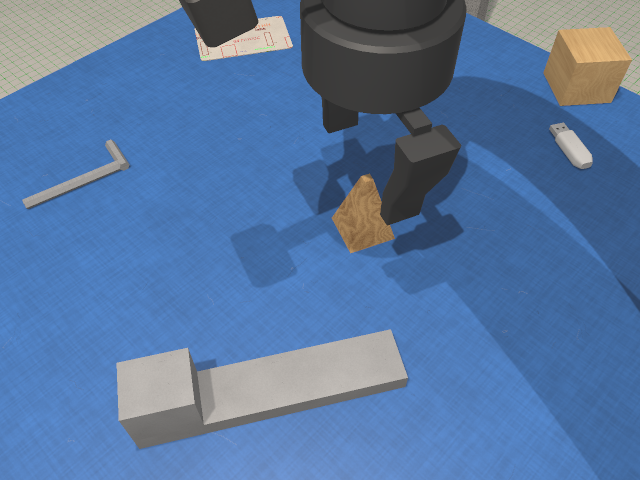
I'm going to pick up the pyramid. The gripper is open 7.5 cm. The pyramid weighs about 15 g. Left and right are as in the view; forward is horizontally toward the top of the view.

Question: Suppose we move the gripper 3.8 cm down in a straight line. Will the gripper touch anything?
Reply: No
